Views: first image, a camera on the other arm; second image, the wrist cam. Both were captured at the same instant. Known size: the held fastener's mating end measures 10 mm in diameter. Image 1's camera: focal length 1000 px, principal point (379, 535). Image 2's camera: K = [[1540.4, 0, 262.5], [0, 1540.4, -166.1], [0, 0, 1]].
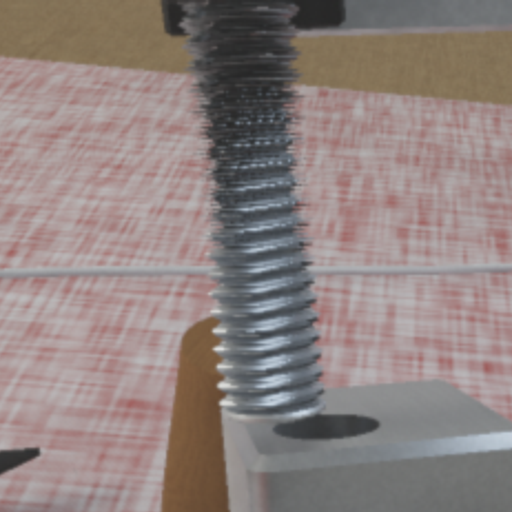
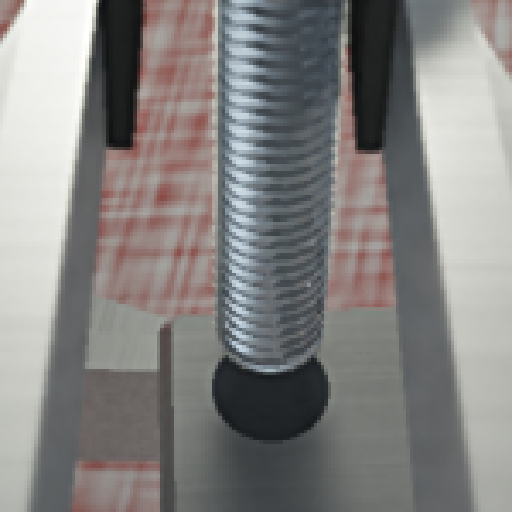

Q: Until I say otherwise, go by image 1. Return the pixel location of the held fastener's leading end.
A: (274, 412)
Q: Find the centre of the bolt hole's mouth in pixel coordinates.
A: (326, 426)
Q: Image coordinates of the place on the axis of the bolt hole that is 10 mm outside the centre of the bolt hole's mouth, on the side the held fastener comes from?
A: (320, 319)
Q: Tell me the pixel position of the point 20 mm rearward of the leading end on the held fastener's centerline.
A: (254, 185)
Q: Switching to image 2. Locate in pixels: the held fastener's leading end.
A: (269, 327)
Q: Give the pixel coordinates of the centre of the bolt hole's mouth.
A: (270, 387)
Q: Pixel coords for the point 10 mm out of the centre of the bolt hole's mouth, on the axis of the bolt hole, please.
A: (274, 317)
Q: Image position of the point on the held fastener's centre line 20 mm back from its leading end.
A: (274, 174)
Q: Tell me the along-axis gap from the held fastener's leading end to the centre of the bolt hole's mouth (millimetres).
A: 2
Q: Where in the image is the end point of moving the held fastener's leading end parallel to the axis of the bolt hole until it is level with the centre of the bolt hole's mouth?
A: (268, 339)
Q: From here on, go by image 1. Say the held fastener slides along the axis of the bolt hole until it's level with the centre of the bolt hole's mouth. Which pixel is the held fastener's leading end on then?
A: (275, 430)
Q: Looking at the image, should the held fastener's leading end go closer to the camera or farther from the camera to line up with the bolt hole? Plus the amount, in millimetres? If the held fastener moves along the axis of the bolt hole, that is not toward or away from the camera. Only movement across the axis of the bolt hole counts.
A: 1 mm farther
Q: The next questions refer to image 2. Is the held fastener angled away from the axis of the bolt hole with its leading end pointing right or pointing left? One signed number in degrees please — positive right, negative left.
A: 1
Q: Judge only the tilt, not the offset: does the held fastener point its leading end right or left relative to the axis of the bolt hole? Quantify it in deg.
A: 1° right
